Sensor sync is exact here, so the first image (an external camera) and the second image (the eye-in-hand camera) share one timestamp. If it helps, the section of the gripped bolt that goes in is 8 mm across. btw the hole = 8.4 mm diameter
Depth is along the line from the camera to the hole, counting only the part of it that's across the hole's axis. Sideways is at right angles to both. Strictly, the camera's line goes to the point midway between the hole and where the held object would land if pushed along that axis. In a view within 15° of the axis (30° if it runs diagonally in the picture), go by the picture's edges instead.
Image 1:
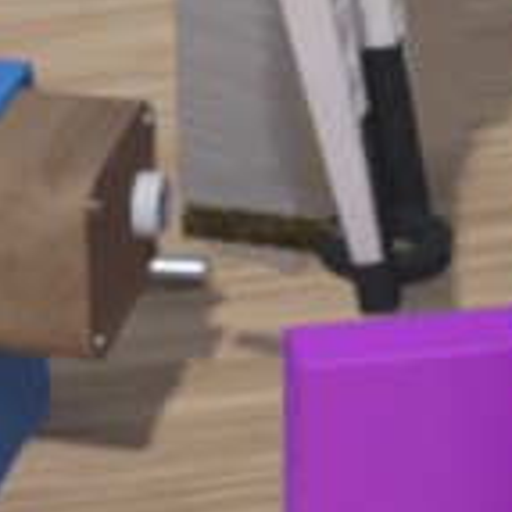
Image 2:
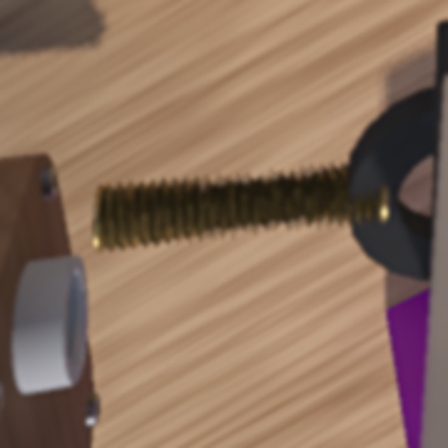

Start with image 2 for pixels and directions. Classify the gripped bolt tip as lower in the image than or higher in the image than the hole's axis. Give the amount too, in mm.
higher, 10 mm
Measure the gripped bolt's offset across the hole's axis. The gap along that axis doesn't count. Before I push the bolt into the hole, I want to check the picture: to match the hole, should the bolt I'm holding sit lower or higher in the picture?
lower
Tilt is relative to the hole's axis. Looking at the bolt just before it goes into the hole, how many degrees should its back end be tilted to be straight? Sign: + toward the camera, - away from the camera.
+2°
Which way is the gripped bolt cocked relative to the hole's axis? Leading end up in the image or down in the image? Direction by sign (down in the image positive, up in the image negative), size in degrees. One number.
-2
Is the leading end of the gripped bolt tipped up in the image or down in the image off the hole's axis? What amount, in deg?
up, 2°
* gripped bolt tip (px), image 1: [185, 218]
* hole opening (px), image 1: [164, 206]
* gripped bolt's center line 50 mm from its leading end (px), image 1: [415, 249]
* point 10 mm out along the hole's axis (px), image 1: [210, 211]
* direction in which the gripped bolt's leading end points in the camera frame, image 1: [-0.96, -0.17, 0.21]
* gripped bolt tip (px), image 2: [97, 218]
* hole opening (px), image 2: [76, 317]
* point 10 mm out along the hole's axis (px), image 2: [166, 303]
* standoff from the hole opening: 2 mm
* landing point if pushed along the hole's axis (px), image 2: [75, 221]
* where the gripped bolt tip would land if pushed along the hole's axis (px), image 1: [174, 217]
